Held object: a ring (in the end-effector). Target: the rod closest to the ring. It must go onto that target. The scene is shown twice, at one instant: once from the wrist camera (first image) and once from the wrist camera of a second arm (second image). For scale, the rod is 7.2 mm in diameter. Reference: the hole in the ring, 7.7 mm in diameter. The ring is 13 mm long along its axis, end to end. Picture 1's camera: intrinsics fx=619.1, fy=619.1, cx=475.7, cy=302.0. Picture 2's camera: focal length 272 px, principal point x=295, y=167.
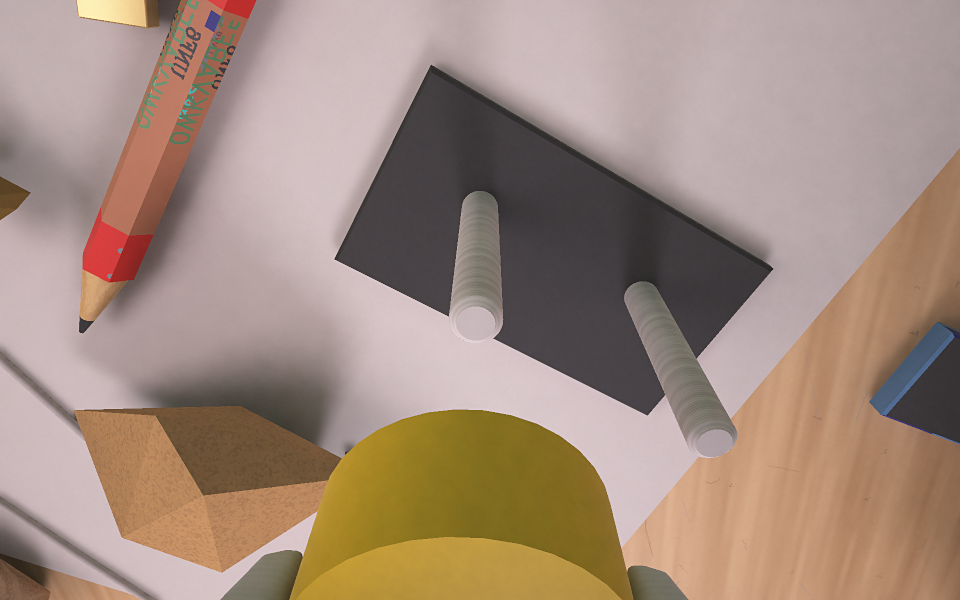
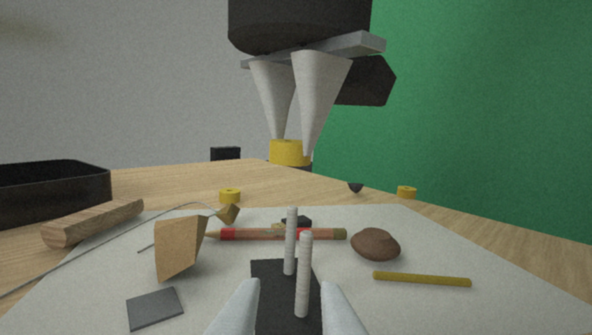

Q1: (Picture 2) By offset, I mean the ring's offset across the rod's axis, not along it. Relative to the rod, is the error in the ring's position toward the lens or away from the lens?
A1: Toward the lens
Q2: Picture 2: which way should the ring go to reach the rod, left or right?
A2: right
